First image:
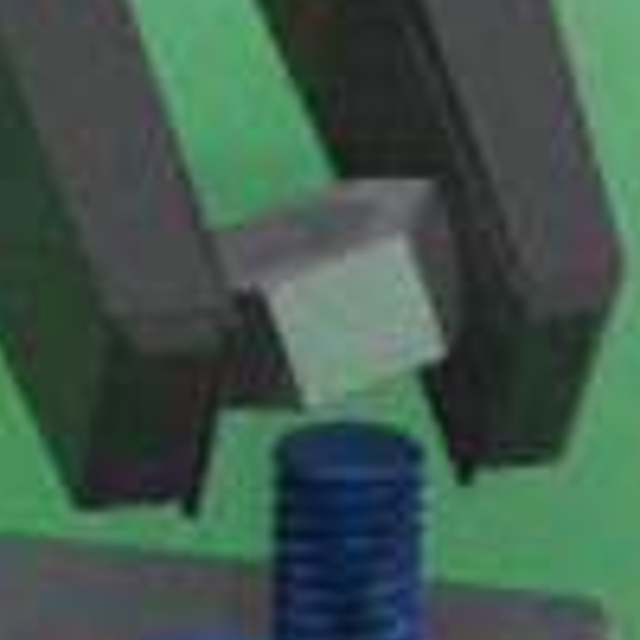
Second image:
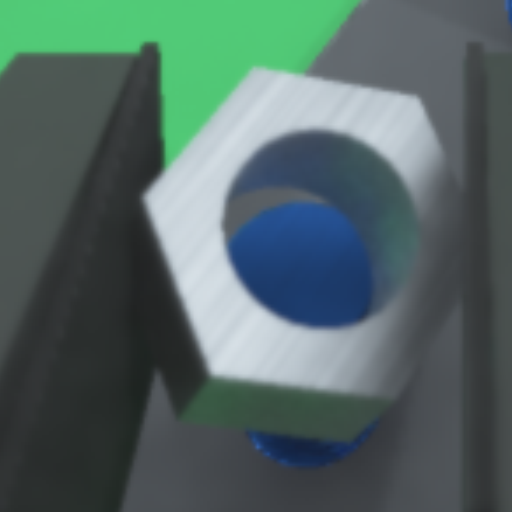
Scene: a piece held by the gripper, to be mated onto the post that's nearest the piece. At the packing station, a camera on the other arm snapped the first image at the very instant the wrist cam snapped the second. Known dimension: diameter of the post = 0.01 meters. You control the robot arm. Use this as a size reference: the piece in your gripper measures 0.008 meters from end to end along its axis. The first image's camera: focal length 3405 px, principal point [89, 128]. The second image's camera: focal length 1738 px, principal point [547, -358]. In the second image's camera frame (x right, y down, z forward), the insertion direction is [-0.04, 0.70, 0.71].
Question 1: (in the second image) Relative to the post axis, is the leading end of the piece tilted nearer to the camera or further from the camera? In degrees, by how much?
further, 9°
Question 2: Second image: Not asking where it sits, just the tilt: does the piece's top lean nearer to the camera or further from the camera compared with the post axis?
nearer
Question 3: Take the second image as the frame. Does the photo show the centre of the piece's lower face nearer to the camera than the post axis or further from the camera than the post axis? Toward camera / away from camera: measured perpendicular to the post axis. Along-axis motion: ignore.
nearer
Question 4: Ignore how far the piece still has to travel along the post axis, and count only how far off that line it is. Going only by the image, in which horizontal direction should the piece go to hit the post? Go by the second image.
Rightward
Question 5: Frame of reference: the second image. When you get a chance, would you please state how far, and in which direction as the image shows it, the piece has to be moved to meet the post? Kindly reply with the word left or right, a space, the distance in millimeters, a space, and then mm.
right 0.9 mm
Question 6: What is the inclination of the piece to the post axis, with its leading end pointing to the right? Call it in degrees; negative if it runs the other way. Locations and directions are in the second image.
-17
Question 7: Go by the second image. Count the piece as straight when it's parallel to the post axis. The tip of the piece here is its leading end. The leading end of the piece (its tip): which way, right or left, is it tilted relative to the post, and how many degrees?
Left, 17°
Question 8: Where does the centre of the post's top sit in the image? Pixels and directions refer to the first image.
[348, 445]
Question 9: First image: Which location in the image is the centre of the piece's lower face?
[342, 355]
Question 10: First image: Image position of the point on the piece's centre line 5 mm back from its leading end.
[317, 284]
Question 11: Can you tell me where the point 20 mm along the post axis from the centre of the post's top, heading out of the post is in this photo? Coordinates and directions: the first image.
[352, 140]
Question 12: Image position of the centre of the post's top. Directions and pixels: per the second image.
[297, 276]
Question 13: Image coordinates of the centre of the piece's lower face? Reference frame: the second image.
[281, 280]
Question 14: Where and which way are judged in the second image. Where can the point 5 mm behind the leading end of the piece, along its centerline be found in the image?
[304, 249]
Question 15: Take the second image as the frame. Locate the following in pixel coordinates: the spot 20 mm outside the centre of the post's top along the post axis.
[274, 99]
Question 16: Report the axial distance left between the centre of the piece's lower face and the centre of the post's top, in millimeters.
5.1 mm
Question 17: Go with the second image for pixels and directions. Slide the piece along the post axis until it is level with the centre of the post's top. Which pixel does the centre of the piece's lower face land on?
[287, 319]
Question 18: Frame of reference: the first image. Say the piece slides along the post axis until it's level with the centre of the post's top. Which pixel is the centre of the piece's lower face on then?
[341, 431]
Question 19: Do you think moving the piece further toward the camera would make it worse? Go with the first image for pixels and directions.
No
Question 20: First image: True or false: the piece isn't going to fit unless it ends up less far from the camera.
True
